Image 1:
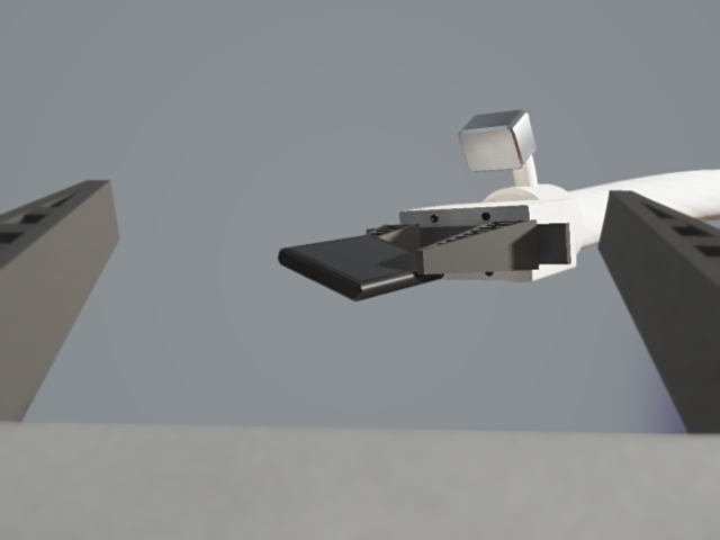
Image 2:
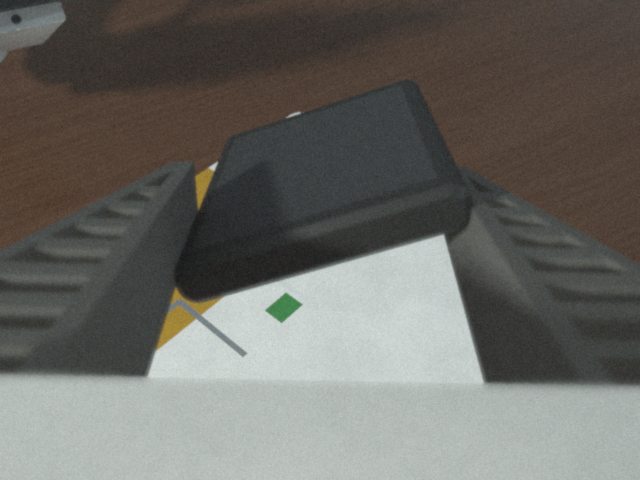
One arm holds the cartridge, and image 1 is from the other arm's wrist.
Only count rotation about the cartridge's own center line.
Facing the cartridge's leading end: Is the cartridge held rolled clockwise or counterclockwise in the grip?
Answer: Clockwise

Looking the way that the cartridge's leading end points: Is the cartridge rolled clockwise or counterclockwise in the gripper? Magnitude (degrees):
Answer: Counterclockwise, 19.5 deg

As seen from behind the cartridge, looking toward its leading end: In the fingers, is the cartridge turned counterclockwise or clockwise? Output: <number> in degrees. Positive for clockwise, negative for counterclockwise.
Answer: -19.5

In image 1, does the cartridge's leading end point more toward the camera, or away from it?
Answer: Toward
